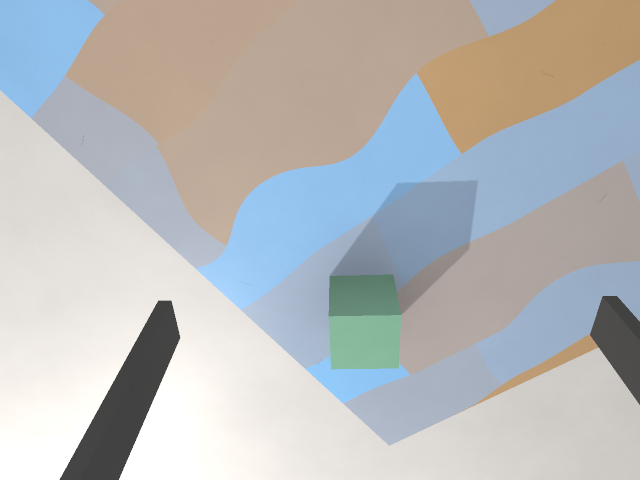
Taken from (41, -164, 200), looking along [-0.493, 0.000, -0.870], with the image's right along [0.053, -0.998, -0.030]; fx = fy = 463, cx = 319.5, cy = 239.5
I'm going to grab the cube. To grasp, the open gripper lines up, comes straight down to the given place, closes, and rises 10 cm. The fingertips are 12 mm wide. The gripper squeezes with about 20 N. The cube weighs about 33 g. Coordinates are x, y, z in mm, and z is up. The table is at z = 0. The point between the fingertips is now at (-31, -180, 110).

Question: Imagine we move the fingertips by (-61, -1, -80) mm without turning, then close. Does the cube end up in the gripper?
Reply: Yes.
